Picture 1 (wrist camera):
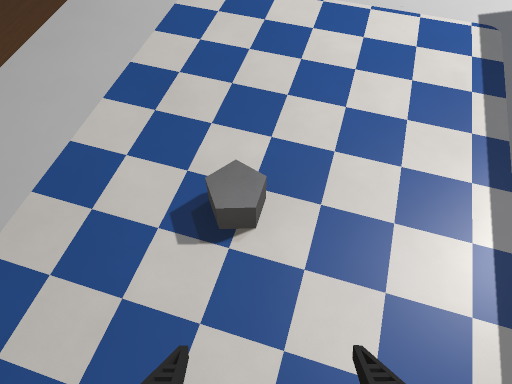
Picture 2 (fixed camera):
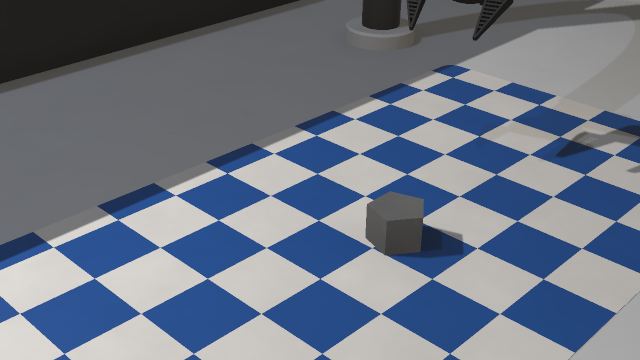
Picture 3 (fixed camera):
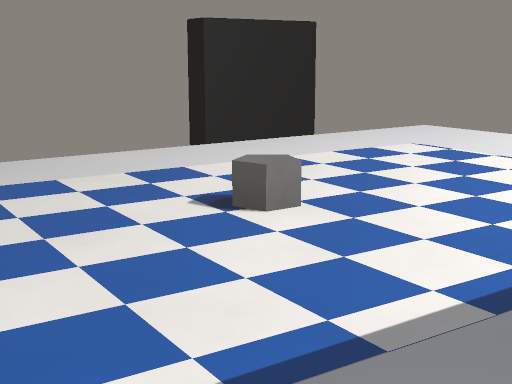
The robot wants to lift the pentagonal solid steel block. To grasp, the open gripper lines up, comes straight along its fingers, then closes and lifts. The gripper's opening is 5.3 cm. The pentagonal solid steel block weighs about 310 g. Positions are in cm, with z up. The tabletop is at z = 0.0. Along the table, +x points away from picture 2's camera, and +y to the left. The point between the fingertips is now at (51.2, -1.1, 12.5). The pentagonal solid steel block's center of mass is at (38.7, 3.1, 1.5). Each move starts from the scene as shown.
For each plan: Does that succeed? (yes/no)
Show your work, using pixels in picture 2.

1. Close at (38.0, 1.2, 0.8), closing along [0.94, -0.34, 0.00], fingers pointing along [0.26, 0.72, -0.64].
Open fingertips: (413, 254) and (429, 219)
Their height above the table: 0.8 cm
Way in: clear.
The fingers overlap it by 0.4 cm from their tips.
They only catch its edge, so the first finger pushes it aside.
Answer: no

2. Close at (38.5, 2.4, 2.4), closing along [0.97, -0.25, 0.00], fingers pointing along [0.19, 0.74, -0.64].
Open fingertips: (401, 233) and (412, 198)
Their height above the table: 2.4 cm
Way in: clear.
The fingers overlap it by 1.3 cm from their tips.
Width at the pads: 3.6 cm
Once gripped, the pads press on it about 20° from head-on.
Weight: about 310 g
Center of mass: (396, 223)
The pads can hold that.
Answer: yes

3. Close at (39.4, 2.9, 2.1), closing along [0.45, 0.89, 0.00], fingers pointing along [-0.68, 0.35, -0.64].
Open fingertips: (366, 204) and (431, 220)
Their height above the table: 2.1 cm
Way in: clear.
The fingers overlap it by 1.5 cm from their tips.
Width at the pads: 3.5 cm
Once gripped, the pads press on it about 20° from head-on.
Weight: about 310 g
Center of mass: (396, 223)
The pads can hold that.
Answer: yes

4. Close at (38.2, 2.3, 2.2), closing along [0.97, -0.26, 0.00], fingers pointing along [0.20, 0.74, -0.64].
Open fingertips: (402, 237) and (414, 202)
Their height above the table: 2.2 cm
Way in: clear.
The fingers overlap it by 1.4 cm from their tips.
Width at the pads: 3.5 cm
Once gripped, the pads press on it about 20° from head-on.
Weight: about 310 g
Center of mass: (396, 223)
The pads can hold that.
Answer: yes

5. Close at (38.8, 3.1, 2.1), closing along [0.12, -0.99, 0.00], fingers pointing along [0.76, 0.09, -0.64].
Open fingertips: (362, 217) and (430, 214)
Their height above the table: 2.1 cm
Way in: clear.
The fingers overlap it by 1.7 cm from their tips.
Width at the pads: 4.1 cm
Once gripped, the pads press on it about 20° from head-on.
Weight: about 310 g
Center of mass: (396, 223)
The pads can hold that.
Answer: yes

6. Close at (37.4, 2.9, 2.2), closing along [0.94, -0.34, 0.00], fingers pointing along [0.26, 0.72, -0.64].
Open fingertips: (391, 243) and (409, 208)
Their height above the table: 2.2 cm
Way in: a finger hits the pentagonal solid steel block at (423, 201).
Answer: no

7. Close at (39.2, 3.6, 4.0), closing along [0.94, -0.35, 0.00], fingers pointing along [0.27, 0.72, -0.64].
Open fingertips: (381, 207) and (401, 175)
Their height above the table: 4.0 cm
Way in: clear.
Between the pads: nothing. They close 1.0 cm to the side of it.
Answer: no

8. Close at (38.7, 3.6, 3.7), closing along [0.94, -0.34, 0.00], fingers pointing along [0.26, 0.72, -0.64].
Open fingertips: (381, 214) and (400, 181)
Their height above the table: 3.7 cm
Way in: clear.
Between the pads: nothing. They close 0.7 cm to the side of it.
Answer: no
